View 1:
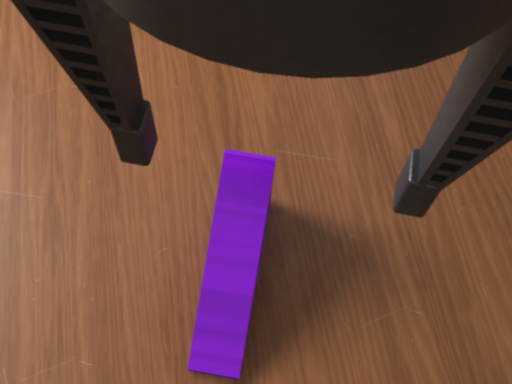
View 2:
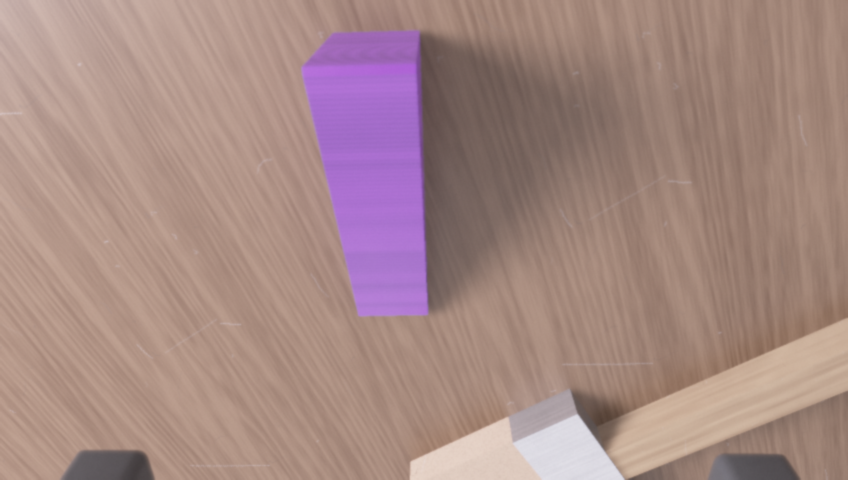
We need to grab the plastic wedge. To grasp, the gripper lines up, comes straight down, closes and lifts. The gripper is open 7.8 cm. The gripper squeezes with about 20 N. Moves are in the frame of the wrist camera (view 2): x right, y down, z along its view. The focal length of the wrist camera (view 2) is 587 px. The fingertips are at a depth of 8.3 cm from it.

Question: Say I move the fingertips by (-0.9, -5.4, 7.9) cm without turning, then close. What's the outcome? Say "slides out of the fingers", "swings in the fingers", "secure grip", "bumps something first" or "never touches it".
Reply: secure grip
